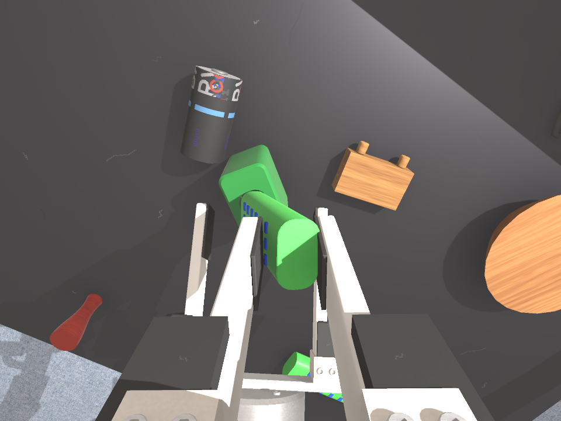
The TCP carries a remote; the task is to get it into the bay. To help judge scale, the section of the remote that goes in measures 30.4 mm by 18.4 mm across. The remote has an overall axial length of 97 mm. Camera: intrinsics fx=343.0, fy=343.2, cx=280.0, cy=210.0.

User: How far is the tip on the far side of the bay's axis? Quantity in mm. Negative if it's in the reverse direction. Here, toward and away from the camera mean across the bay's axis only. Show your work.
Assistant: Tip at (254, 213), bay at (257, 211)
Gap along the axis ≈ 4.8 mm
Pushed straight in, it lands at (254, 210)
Its miss has a component of 0.6 px nearer to the camera
Scale that way ≈ 1.32 px/mm
Offset = 0.6 / 1.32 = 0.5 mm
So: -0.5
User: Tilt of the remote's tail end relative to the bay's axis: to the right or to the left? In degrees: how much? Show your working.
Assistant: Tip at (254, 213)
50 mm back along its center line: (271, 229)
If it were straight, that would be at (248, 250)
The difference has a component of 19.7 px to the right
At about 1.84 px/mm, that's 19.7 / 1.84 = 10.7 mm
Its tail end leans asin(10.7 / 50) = 12° that way, so its tip points to the left
So: 12 degrees right
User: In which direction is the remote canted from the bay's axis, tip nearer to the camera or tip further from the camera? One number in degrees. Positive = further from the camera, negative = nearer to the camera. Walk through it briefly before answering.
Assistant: Tip at (254, 213)
50 mm back along its center line: (271, 229)
If it were straight, that would be at (248, 250)
The difference has a component of 21.1 px nearer to the camera
At about 1.62 px/mm, that's 21.1 / 1.62 = 13.0 mm
Its tail end leans asin(13.0 / 50) = 15° that way, so its tip points further from the camera
So: 15
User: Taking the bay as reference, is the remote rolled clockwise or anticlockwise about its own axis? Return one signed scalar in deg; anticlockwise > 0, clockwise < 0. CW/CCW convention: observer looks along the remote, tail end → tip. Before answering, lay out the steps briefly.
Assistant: Across its tip, its midline runs from (254, 235) to (254, 191)
Matched to the bay, that would run from (262, 232) to (245, 193)
So it's rolled about 24° clockwise
So: -24
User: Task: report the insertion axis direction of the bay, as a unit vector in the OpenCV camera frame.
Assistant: [-0.01, -0.40, 0.92]
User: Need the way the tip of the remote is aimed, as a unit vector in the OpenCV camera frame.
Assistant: [-0.26, -0.17, 0.95]
